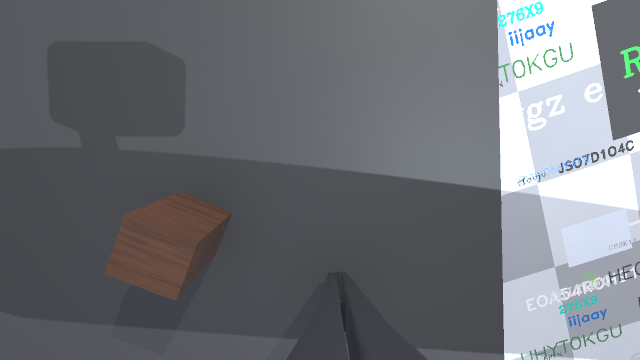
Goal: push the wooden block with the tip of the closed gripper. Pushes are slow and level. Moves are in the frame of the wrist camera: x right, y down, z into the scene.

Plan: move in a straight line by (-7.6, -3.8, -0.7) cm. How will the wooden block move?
It slides, and turns counterclockwise by about 25° (seen from above).

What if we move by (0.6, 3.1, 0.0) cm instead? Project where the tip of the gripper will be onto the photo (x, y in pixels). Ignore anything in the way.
(348, 340)
